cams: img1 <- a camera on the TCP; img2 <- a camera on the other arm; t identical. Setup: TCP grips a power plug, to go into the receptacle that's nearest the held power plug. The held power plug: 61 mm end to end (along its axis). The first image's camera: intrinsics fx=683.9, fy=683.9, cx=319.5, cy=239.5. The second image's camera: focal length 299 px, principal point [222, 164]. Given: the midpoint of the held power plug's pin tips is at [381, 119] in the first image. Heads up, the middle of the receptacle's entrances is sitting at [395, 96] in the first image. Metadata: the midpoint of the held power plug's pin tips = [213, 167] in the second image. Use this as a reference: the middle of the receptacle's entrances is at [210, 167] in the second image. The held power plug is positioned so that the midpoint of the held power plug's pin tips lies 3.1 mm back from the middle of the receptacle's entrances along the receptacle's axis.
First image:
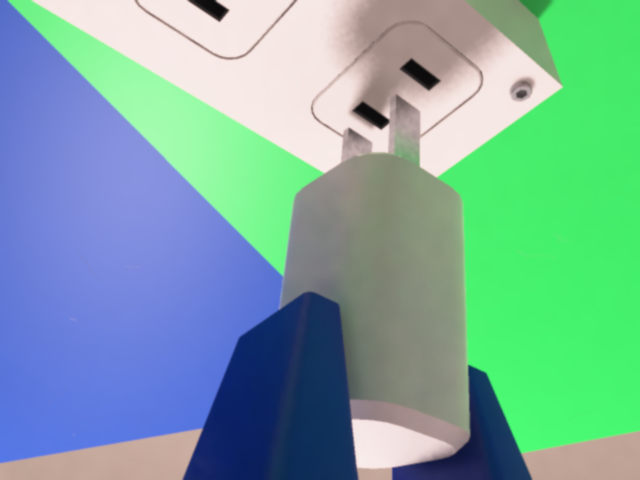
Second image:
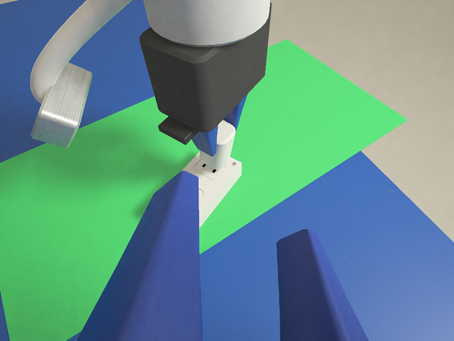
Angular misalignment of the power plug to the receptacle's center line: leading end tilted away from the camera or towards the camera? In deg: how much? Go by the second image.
5° away
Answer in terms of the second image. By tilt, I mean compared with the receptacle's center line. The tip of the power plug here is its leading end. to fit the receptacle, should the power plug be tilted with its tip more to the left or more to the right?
right
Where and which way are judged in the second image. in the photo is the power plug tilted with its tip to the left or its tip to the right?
left
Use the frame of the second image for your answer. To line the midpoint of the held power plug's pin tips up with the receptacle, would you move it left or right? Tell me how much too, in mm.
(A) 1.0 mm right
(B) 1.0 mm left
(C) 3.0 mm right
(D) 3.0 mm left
D
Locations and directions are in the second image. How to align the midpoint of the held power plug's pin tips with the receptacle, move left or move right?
left
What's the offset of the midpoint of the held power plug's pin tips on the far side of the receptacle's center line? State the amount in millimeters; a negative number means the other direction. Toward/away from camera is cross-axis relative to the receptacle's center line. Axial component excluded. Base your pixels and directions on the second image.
-2.7
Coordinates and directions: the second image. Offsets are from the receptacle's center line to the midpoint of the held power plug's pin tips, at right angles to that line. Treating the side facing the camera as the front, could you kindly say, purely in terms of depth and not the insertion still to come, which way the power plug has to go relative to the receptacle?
Toward the back
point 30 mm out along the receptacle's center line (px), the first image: [410, 217]
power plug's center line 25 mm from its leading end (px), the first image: [375, 232]
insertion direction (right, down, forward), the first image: [-0.01, -0.78, 0.62]
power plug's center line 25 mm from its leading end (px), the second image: [215, 153]
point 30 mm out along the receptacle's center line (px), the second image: [208, 148]
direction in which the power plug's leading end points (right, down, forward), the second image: [-0.10, 0.53, 0.84]
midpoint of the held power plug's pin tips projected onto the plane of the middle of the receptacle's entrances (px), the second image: [213, 168]
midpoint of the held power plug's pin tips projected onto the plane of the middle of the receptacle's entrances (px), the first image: [380, 108]
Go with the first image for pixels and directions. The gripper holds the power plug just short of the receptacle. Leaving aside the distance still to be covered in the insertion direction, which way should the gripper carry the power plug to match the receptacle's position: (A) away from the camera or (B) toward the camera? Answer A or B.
B
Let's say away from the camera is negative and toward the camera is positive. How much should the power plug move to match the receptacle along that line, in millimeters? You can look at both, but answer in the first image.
+2.6 mm
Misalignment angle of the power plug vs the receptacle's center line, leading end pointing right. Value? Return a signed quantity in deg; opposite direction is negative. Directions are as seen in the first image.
+6
